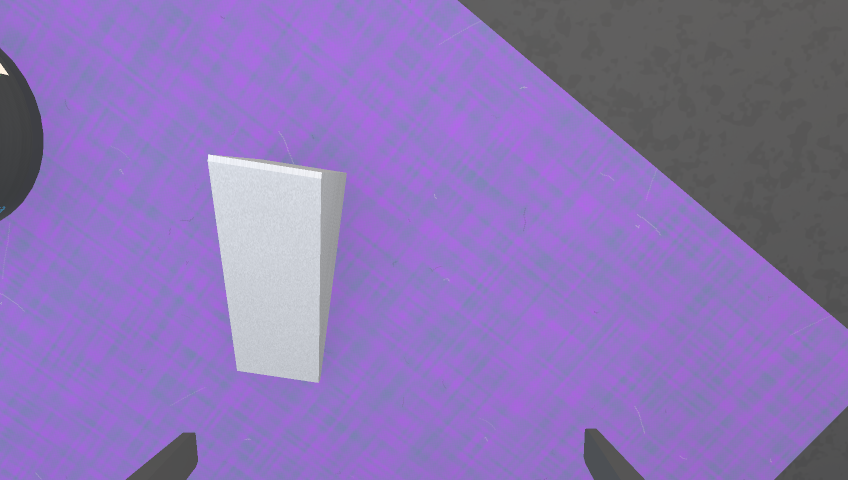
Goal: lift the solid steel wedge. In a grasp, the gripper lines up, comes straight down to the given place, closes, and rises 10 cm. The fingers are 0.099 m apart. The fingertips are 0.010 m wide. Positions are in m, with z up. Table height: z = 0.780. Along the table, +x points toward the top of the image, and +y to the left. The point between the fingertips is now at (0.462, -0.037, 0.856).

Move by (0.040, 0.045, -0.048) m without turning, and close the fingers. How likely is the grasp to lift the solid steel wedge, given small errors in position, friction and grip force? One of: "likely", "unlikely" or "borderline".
borderline
